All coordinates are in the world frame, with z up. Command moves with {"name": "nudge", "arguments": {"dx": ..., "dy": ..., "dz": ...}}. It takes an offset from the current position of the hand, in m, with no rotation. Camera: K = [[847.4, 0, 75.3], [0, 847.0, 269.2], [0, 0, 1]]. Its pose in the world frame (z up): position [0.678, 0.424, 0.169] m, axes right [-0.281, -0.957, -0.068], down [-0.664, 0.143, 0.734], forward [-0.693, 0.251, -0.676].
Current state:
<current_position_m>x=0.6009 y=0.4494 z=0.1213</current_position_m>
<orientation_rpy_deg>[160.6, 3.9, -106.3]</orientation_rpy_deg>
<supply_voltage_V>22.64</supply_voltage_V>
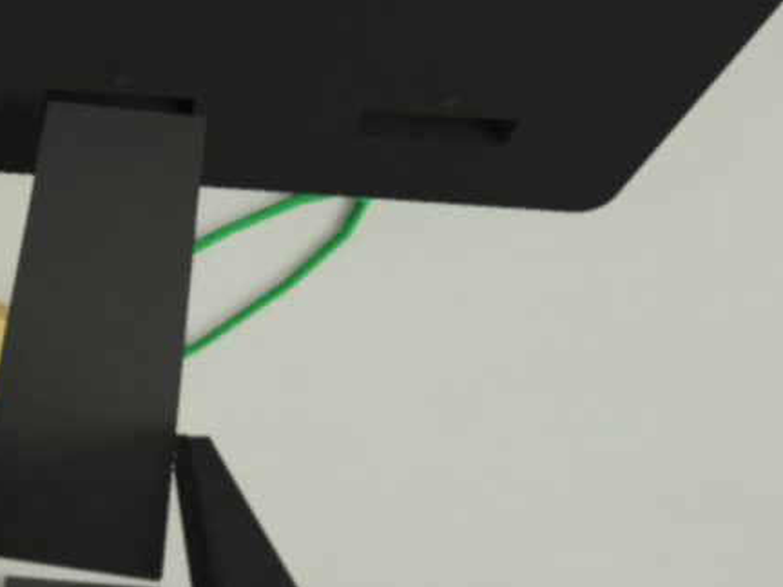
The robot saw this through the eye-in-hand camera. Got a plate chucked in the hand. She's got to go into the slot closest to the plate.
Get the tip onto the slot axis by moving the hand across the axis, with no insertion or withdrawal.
{"name": "nudge", "arguments": {"dx": -0.0048, "dy": 0.0026, "dz": -0.0007}}
